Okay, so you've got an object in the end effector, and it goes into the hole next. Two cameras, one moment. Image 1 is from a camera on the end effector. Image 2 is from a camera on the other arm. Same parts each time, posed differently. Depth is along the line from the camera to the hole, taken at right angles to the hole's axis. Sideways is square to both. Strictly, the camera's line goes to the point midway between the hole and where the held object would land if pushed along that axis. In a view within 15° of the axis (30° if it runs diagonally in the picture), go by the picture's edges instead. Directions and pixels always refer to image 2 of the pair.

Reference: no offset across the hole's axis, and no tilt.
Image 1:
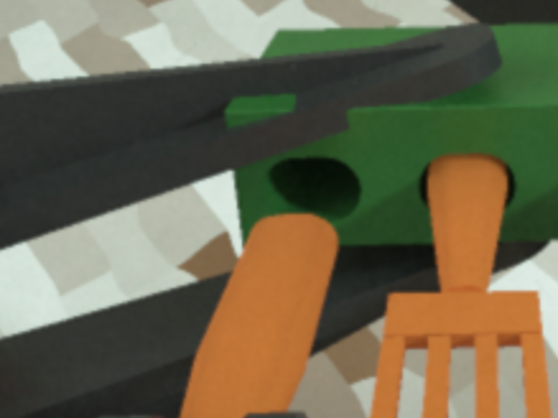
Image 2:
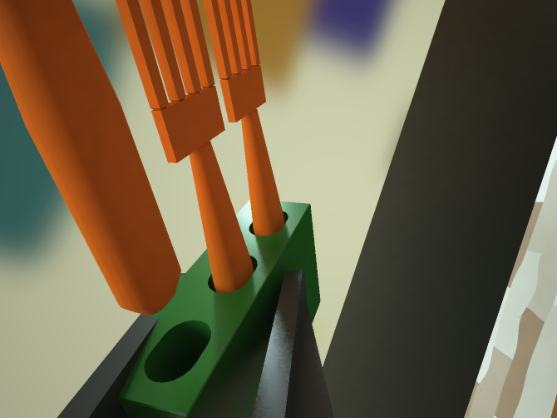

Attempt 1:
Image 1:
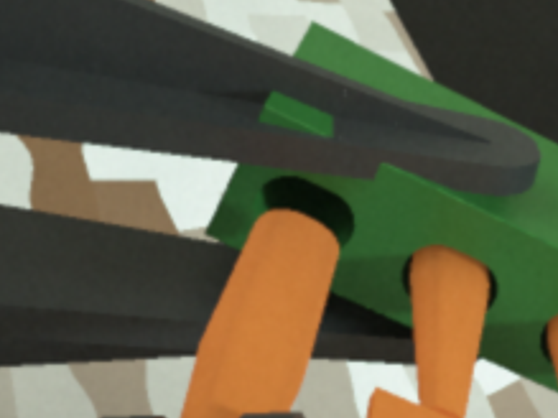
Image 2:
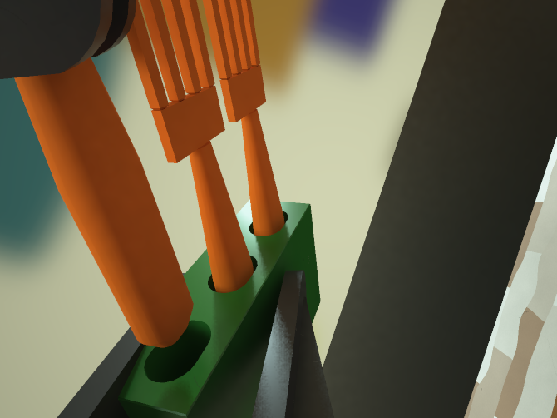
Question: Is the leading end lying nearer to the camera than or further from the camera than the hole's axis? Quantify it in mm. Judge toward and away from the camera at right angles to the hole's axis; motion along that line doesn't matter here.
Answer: further, 0.1 mm
